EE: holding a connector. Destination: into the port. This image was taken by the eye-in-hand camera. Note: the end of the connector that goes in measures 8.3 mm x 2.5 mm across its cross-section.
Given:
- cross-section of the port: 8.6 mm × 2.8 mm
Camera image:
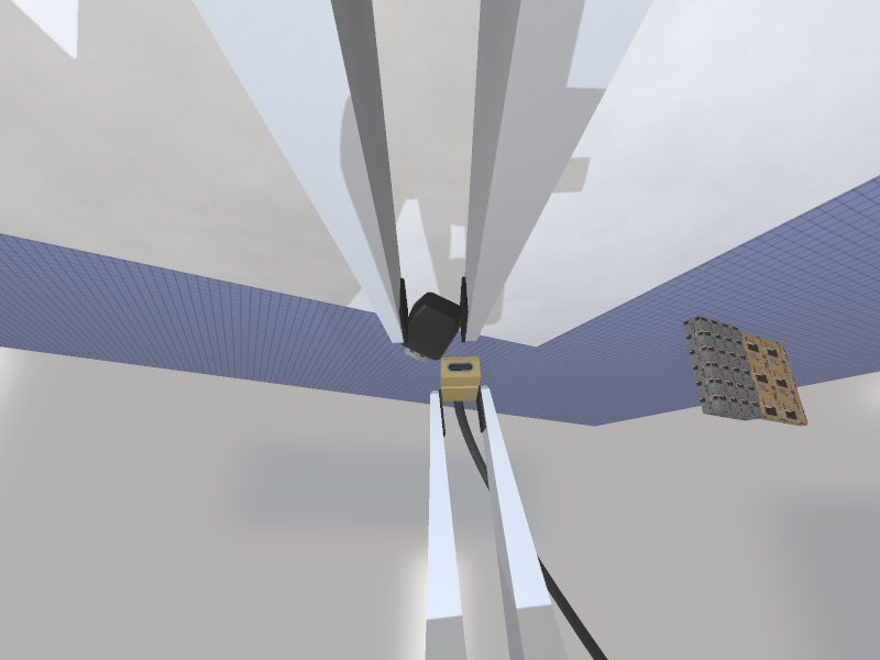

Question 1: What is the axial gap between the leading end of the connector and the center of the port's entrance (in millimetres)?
10.5

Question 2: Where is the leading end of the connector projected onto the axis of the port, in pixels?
(461, 352)

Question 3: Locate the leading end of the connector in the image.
(415, 355)

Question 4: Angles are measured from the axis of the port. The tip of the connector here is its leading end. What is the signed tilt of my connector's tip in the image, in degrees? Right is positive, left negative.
-18°

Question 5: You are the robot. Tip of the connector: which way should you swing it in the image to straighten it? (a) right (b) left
a

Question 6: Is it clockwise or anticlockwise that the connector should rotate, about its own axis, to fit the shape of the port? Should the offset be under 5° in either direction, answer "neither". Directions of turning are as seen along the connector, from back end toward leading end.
anticlockwise

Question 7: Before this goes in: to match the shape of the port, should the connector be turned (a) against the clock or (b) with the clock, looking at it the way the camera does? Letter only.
a

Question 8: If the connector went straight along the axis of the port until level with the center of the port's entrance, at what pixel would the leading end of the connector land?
(417, 369)

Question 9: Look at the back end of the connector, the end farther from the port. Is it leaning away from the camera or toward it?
Away

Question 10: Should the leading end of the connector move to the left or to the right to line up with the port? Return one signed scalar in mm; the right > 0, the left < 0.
15.5

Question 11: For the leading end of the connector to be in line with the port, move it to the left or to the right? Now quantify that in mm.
15.5 mm right

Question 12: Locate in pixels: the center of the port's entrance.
(460, 366)

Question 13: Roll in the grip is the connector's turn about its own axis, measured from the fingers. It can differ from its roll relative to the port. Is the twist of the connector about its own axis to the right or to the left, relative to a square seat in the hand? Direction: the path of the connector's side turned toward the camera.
left
